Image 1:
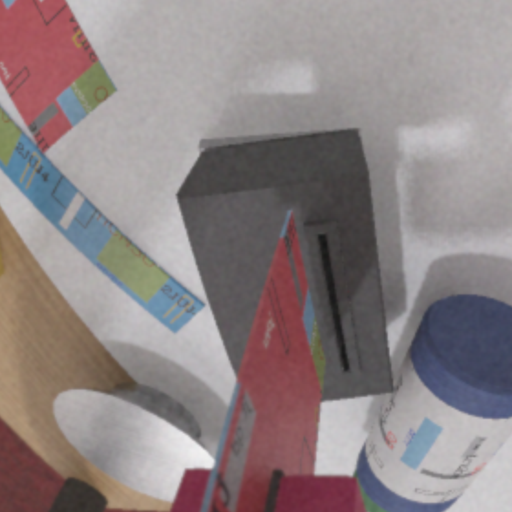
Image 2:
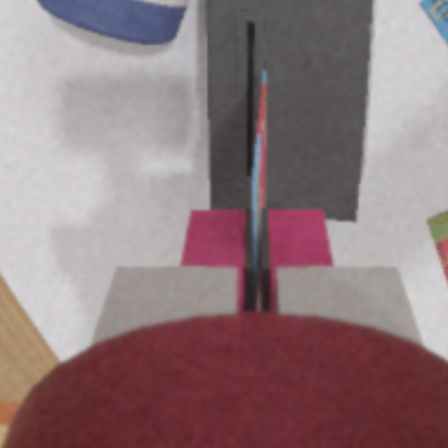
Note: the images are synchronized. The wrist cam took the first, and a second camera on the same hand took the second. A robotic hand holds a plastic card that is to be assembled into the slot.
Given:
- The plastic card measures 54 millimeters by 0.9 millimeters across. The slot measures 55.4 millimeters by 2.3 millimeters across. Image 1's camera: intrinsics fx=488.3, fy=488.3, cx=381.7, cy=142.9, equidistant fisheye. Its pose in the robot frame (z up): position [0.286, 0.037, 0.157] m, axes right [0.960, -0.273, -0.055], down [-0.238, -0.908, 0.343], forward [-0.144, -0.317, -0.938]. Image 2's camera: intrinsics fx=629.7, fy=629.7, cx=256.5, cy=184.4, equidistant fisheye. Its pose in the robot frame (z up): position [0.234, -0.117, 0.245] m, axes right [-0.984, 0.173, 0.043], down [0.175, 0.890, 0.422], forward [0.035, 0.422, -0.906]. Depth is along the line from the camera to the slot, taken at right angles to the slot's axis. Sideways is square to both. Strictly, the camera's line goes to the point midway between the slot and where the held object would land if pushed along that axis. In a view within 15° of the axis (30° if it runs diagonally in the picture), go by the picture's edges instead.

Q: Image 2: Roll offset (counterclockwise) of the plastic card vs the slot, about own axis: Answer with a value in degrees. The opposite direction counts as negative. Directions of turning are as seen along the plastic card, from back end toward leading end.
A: 1

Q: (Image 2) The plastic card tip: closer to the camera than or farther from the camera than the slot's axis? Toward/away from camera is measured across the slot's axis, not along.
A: farther

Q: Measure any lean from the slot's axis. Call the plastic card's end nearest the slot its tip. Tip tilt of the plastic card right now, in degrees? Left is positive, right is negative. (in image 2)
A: +6°

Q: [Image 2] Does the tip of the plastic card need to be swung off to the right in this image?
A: Yes.

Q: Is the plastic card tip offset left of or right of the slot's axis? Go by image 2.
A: right

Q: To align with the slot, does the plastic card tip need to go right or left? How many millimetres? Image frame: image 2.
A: 11 mm left
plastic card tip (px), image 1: (308, 293)
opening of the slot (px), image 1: (335, 311)
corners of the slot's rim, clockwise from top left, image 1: (317, 236), (325, 234), (350, 371), (343, 372)
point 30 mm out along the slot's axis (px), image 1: (341, 381)
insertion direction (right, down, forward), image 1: [-0.13, -0.33, 0.94]
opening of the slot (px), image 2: (249, 103)
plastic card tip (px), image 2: (264, 148)
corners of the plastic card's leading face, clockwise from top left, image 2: (263, 74), (266, 74), (265, 216), (262, 216)
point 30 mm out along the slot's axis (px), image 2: (234, 133)
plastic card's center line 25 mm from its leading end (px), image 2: (262, 179)
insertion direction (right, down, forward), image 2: [0.14, -0.42, 0.90]
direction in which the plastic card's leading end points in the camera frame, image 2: [0.03, -0.42, 0.91]
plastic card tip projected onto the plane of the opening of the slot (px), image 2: (267, 141)
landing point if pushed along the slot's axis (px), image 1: (308, 279)
